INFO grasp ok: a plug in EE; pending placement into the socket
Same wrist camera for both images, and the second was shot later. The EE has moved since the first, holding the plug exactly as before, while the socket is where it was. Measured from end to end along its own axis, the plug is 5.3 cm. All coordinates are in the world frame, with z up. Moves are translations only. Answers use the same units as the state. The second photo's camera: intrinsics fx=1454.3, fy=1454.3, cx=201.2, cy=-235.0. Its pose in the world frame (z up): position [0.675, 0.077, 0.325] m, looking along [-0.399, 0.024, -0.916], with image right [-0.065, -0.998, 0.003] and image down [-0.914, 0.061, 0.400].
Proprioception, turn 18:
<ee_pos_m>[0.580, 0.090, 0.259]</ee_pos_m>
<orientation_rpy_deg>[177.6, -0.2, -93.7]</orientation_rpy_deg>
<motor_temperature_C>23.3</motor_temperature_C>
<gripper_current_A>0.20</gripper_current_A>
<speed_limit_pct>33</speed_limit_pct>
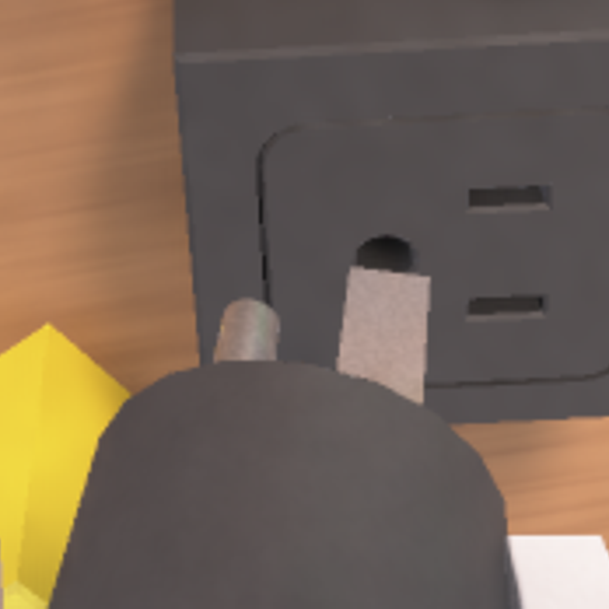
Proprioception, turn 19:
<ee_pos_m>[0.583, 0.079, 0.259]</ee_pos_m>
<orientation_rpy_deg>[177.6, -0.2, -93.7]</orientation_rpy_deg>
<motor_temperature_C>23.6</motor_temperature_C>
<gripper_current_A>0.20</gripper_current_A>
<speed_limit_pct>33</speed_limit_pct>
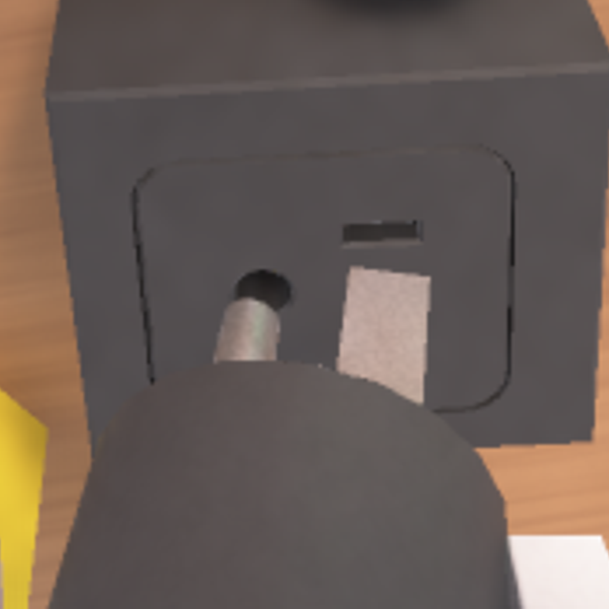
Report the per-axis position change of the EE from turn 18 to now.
[0.003, -0.011, 0.000]
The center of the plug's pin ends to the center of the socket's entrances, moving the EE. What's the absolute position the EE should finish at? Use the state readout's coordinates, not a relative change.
[0.575, 0.078, 0.247]
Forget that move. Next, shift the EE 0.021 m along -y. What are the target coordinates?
[0.583, 0.058, 0.259]
